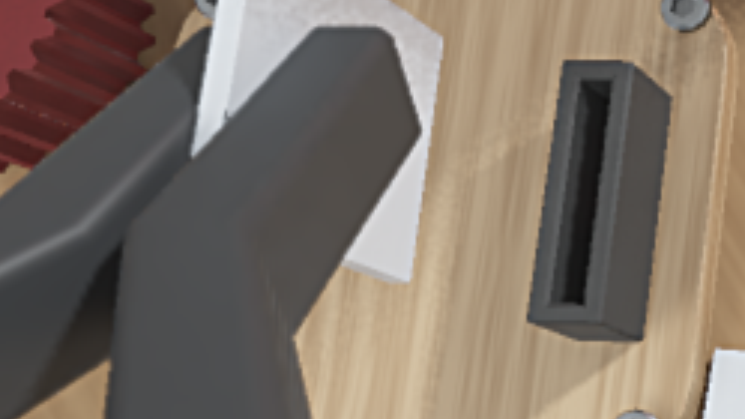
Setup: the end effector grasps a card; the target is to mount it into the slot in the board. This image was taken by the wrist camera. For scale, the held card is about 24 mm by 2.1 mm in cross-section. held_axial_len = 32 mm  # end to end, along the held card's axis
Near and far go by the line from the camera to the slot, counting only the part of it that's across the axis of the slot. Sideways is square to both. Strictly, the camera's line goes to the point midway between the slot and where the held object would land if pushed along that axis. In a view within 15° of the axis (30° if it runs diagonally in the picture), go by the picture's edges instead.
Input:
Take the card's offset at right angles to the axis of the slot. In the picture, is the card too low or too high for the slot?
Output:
It's too low in the picture.
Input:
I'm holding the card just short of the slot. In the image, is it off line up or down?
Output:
down
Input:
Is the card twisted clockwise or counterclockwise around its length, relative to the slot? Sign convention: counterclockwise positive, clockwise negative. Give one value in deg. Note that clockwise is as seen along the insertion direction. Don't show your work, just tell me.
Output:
1
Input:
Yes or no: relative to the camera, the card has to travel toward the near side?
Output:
Yes
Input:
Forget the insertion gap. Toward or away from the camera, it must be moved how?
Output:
Toward the camera
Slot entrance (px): [580, 188]
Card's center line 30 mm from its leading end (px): [235, 62]
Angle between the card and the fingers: 48 degrees
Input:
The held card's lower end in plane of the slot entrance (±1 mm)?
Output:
No
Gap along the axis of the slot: 25.3 mm
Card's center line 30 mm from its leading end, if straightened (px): [234, 63]
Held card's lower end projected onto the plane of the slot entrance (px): [525, 214]
